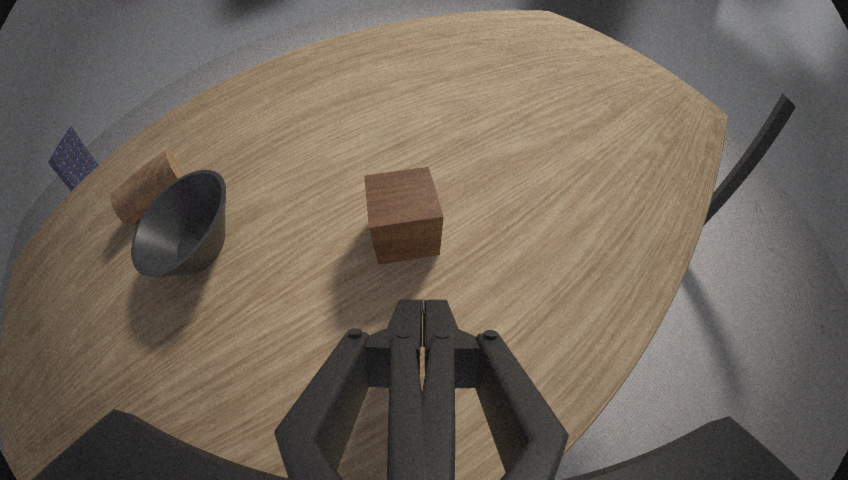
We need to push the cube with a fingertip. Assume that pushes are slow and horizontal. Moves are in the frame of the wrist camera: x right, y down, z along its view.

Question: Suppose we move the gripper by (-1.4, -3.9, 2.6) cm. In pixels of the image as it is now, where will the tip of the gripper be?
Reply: (395, 228)

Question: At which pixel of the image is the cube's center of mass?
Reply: (402, 216)

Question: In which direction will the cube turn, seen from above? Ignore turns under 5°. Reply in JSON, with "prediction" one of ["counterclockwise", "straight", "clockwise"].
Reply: {"prediction": "clockwise"}
